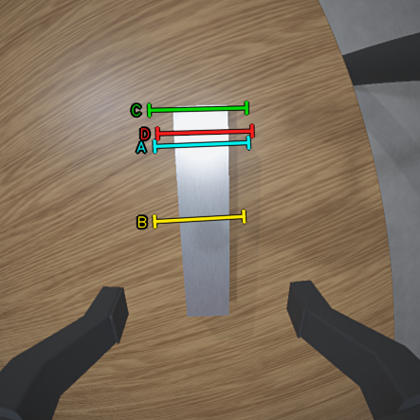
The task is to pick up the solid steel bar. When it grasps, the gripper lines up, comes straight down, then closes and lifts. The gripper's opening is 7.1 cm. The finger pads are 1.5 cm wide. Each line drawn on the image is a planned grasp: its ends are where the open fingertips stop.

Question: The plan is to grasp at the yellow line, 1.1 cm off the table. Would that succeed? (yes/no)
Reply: yes
